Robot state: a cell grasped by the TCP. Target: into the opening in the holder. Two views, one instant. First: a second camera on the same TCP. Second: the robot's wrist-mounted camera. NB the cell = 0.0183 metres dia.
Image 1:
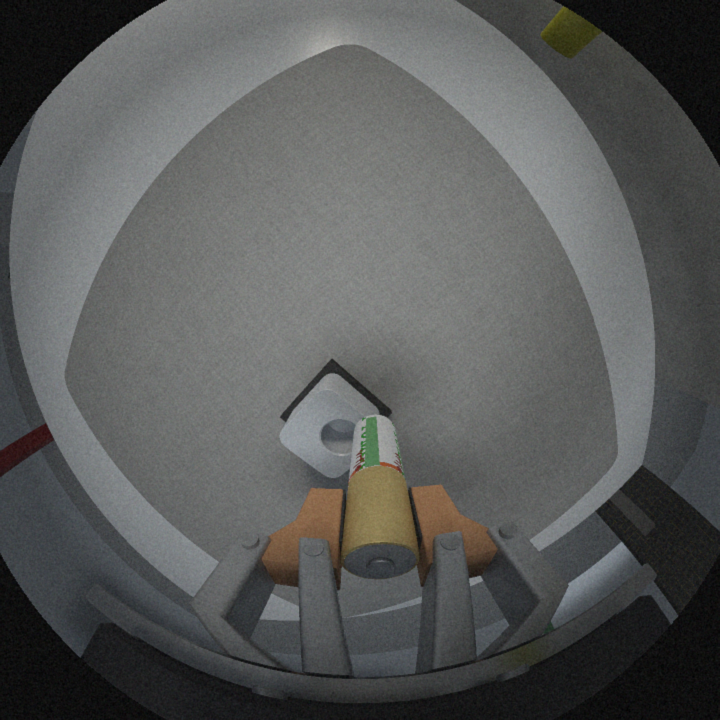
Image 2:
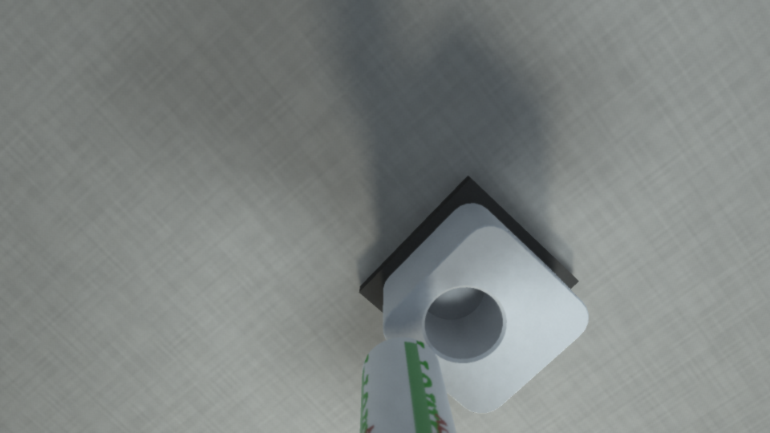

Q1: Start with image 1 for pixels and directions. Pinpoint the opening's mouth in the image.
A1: (340, 438)

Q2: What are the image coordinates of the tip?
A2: (374, 432)

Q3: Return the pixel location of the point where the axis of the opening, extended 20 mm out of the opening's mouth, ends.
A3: (337, 462)

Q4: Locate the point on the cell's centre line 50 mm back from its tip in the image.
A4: (378, 519)

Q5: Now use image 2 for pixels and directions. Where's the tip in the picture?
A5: (401, 371)

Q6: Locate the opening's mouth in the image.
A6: (464, 325)

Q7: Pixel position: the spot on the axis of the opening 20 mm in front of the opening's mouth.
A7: (480, 370)

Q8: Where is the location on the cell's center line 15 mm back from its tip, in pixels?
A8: (405, 413)

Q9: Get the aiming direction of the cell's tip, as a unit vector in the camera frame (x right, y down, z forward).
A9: [-0.03, -0.25, 0.97]

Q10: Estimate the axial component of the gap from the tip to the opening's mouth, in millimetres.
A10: 8.1 mm

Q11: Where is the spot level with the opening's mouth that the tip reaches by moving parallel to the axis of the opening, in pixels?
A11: (400, 353)

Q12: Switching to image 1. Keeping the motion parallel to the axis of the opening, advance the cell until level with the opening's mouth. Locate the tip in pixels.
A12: (373, 424)

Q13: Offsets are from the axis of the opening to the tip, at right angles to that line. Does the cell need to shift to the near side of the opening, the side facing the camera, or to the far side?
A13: far

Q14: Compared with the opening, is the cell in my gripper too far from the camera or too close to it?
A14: It's too close to the camera.

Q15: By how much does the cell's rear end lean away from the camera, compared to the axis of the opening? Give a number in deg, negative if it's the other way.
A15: -1

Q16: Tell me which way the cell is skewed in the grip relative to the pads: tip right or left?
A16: Right

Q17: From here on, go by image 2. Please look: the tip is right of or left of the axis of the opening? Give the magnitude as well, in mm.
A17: Left, 17.0 mm

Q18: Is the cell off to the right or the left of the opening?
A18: It's off to the left.
